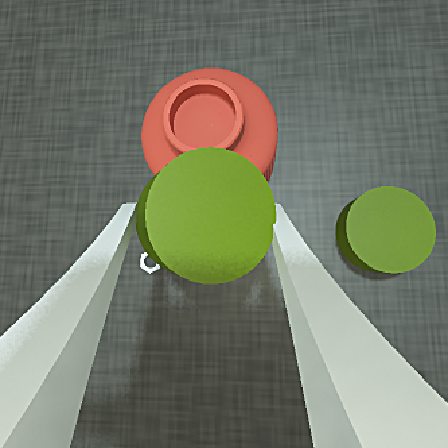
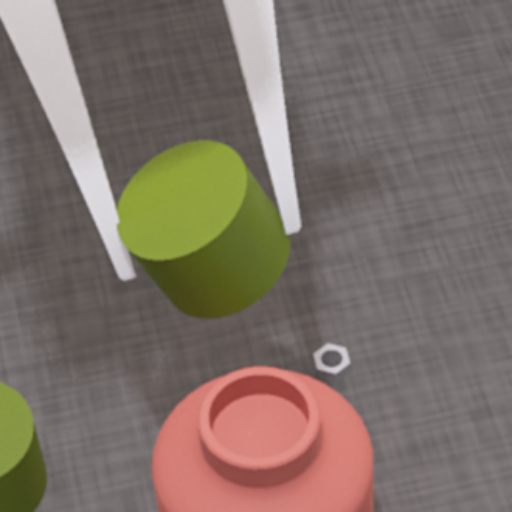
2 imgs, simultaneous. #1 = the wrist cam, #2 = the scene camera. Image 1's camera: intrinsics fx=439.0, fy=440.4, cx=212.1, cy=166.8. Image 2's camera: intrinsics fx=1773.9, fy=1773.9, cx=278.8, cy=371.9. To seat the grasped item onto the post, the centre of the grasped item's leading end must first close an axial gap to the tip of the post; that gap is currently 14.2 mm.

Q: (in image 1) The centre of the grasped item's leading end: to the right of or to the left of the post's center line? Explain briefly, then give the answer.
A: Lower end at (191,217), post at (202,115)
Gap along the axis ≈ 14.2 mm
Pushed straight on, it lands at (197,221)
Its miss has a component of 4.3 px left
Scale that way ≈ 2.76 px/mm
Offset = 4.3 / 2.76 = 1.6 mm
So: left
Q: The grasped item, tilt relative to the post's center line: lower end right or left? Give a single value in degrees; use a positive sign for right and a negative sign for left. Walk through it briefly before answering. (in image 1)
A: Lower end at (191,217)
20 mm back along its center line: (206,215)
If it were straight, that would be at (180,210)
The difference has a component of 26.2 px right
At about 3.61 px/mm, that's 26.2 / 3.61 = 7.3 mm
Its tail end leans asin(7.3 / 20) = 21° that way, so its lower end points left
So: -21
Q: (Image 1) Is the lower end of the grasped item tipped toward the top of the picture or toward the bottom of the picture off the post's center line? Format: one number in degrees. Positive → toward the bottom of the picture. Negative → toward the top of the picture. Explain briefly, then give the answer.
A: Lower end at (191,217)
20 mm back along its center line: (206,215)
If it were straight, that would be at (180,210)
The difference has a component of 4.5 px toward the bottom of the picture
At about 3.65 px/mm, that's 4.5 / 3.65 = 1.2 mm
Its tail end leans asin(1.2 / 20) = 3° that way, so its lower end points toward the top of the picture
So: -3
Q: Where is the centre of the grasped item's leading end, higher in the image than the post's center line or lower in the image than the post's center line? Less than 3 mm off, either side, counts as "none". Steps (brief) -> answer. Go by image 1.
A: Lower end at (191,217), post at (202,115)
Gap along the axis ≈ 14.2 mm
Pushed straight on, it lands at (197,221)
Its miss has a component of 105.8 px toward the bottom of the picture
Scale that way ≈ 2.73 px/mm
Offset = 105.8 / 2.73 = 38.8 mm
So: lower
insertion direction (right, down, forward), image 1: [0.10, 0.21, 0.97]
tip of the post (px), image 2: (258,415)
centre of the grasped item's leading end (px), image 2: (226,260)
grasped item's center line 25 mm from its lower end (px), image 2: (183,203)
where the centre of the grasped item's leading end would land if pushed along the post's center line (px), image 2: (230,295)
